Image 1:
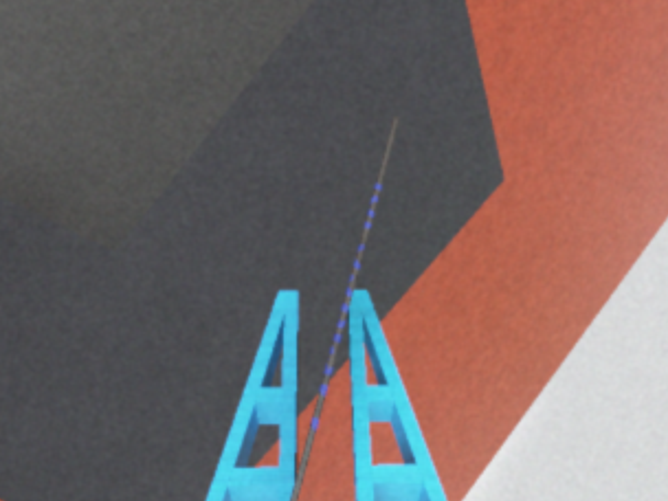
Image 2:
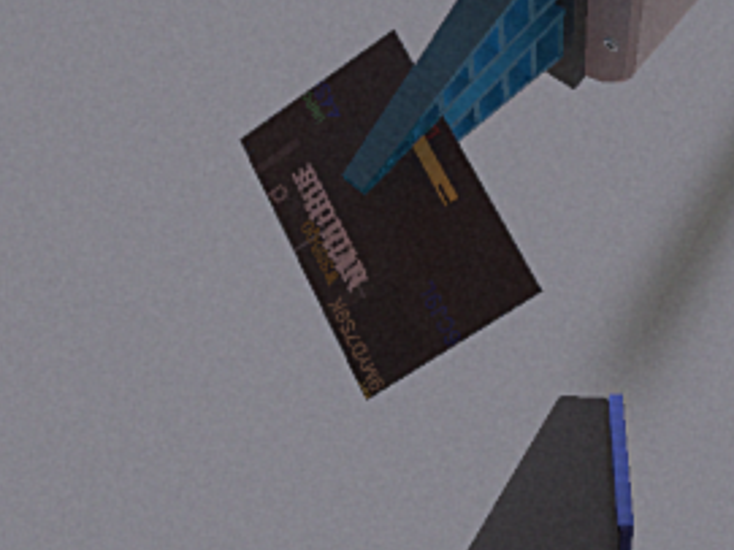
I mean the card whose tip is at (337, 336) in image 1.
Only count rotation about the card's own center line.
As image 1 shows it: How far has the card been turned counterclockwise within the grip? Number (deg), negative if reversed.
-17.5
